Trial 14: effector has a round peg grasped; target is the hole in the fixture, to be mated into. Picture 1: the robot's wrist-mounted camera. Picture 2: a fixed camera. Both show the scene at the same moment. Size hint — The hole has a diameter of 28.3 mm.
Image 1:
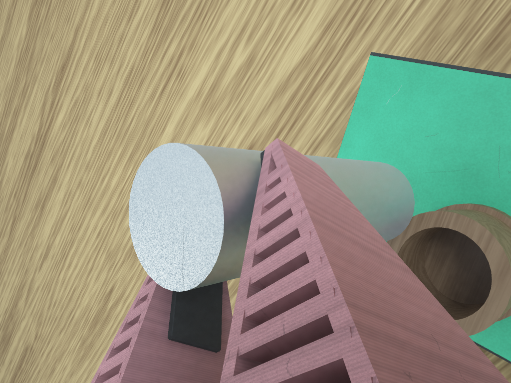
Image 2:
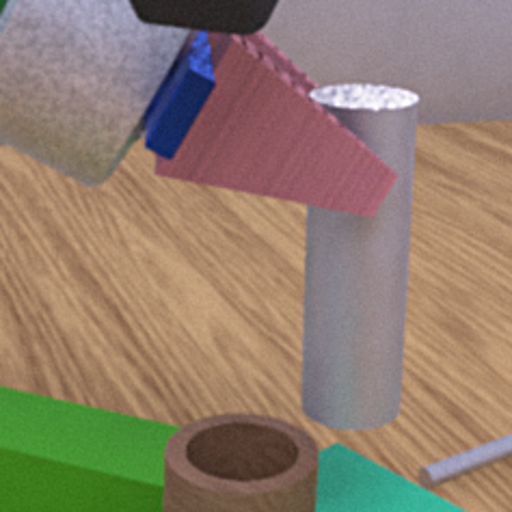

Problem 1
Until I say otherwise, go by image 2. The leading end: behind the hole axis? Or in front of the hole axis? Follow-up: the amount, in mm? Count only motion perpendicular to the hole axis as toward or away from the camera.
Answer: behind, 6.8 mm
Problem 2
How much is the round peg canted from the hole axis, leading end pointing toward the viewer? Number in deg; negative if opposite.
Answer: 0
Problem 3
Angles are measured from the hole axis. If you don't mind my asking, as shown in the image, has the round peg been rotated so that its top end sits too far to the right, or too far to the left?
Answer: Its top end sits 2° too far to the left.
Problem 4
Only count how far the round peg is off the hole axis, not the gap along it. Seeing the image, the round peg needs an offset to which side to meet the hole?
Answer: The left
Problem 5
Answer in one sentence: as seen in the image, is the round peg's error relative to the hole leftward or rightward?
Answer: Its error is rightward.
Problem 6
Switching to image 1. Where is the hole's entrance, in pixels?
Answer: (440, 273)
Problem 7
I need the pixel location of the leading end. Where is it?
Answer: (374, 202)
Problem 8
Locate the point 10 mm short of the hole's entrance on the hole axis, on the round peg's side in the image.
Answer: (428, 278)
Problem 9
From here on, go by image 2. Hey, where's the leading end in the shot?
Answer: (350, 405)
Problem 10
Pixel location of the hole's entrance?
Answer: (242, 450)
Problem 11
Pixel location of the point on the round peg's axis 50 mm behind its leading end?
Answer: (358, 218)
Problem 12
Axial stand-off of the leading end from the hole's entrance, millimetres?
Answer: 10.6 mm
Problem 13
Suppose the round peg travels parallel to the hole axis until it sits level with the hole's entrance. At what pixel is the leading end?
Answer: (347, 443)
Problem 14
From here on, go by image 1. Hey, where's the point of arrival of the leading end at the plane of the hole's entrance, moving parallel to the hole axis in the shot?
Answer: (388, 201)
